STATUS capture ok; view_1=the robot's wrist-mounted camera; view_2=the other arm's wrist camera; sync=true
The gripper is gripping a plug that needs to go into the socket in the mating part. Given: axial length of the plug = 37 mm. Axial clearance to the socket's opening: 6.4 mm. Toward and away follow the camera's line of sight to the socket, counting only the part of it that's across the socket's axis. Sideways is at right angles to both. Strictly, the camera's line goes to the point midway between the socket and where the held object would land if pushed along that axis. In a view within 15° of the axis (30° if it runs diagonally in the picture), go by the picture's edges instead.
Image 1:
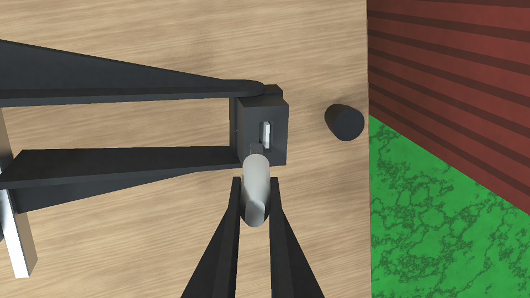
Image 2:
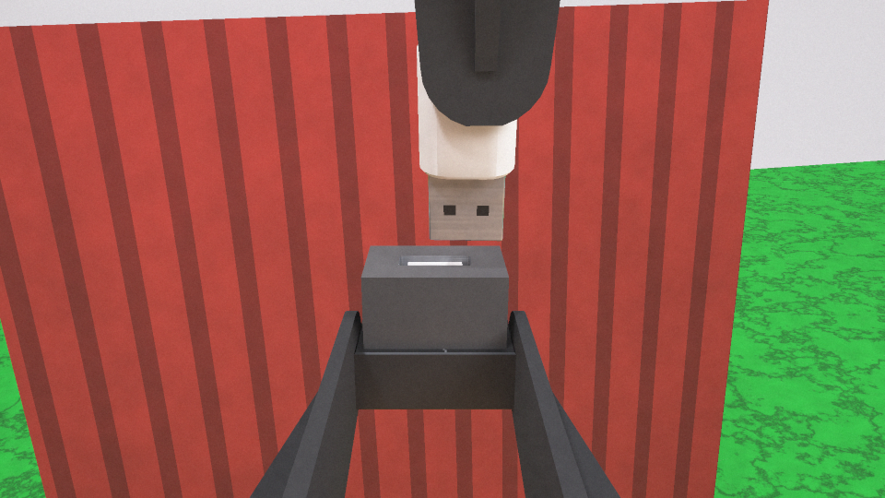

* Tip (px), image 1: (255, 158)
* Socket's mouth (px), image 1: (265, 137)
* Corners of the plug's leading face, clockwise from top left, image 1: (250, 142), (263, 143), (260, 173), (248, 172)
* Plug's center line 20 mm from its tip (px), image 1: (255, 184)
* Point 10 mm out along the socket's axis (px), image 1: (272, 148)
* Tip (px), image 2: (465, 234)
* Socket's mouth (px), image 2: (435, 260)
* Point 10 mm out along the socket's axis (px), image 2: (435, 205)
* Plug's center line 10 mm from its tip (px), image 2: (466, 179)
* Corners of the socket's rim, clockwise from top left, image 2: (399, 255), (470, 255), (471, 265), (398, 265)
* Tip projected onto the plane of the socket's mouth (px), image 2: (465, 270)
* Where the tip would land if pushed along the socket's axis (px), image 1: (252, 151)
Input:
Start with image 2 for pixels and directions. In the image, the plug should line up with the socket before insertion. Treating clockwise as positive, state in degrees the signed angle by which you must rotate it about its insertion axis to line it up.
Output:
-3°
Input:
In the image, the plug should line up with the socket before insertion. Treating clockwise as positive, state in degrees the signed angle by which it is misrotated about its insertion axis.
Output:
+3°
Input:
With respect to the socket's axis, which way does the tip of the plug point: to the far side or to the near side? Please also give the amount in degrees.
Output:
13 degrees to the far side
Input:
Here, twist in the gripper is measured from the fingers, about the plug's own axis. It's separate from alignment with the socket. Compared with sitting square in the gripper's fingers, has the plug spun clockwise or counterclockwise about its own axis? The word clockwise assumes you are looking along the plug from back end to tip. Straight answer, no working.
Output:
Clockwise
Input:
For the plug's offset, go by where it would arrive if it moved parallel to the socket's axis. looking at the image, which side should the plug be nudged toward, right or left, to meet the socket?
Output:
left
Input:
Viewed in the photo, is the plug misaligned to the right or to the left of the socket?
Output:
Right
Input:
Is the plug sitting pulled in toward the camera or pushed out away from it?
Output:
Pulled in toward the camera, 5 mm.
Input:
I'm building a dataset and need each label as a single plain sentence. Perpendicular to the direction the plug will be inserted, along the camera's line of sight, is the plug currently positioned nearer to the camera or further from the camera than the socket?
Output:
It is positioned nearer to the camera.
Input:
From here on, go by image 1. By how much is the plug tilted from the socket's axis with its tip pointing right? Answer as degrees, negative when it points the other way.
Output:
11
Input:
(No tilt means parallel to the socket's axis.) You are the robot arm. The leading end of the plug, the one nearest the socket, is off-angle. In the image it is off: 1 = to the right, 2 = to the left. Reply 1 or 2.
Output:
1
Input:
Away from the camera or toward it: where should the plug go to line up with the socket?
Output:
Toward it
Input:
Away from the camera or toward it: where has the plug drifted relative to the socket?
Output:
Away from it
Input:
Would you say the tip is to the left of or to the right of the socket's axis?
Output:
Left
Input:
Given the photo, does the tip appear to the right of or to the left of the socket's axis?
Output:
Left
